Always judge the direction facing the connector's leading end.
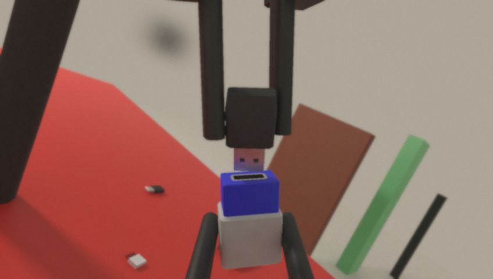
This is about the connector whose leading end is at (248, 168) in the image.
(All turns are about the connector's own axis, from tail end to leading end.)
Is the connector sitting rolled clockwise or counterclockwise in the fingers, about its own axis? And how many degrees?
counterclockwise, 17.5 degrees
